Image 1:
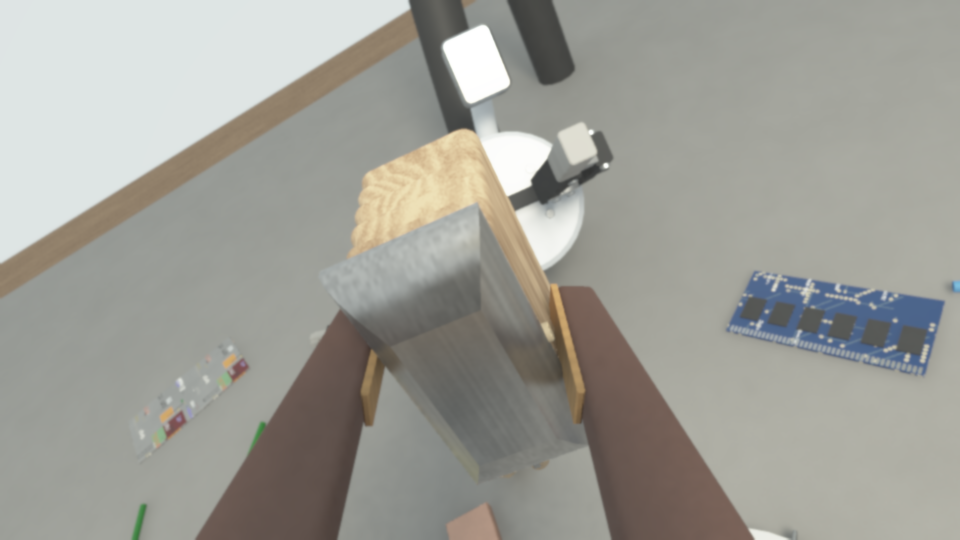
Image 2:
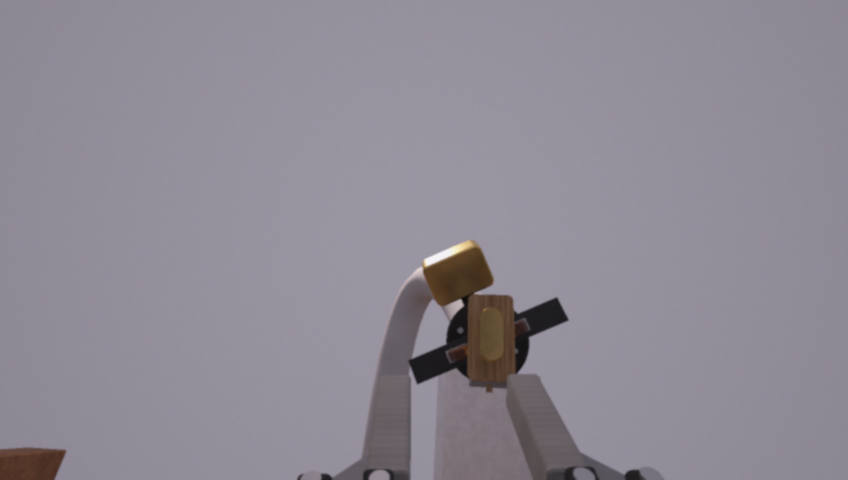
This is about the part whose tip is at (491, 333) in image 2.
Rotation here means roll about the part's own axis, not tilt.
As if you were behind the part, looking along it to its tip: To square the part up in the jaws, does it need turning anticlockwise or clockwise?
clockwise
